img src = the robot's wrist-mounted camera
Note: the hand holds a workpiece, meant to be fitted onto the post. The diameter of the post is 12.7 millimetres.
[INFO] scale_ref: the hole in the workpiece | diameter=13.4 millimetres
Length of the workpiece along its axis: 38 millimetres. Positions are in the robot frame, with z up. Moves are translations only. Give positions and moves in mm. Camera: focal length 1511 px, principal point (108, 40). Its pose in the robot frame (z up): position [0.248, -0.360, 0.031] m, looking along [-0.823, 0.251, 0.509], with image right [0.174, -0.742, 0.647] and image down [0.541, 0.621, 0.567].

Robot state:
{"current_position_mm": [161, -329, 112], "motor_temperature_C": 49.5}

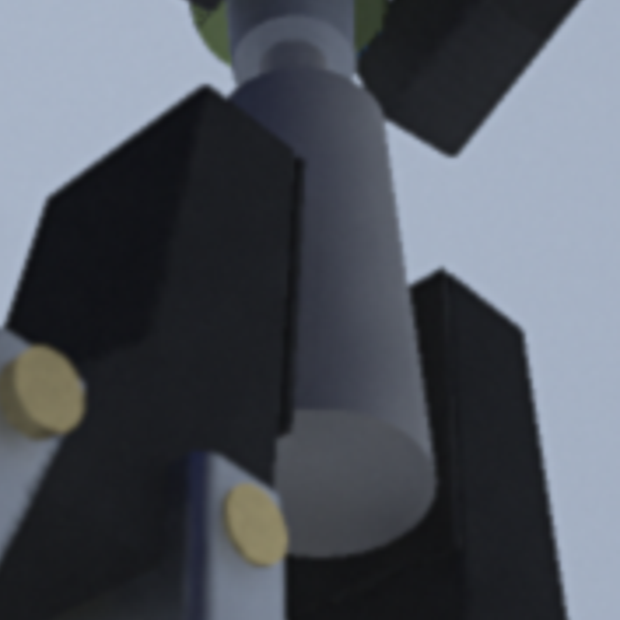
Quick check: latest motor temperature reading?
49.5 C
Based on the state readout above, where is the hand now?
[161, -329, 112]
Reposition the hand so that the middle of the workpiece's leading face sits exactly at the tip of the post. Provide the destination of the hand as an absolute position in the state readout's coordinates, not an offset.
[158, -329, 112]
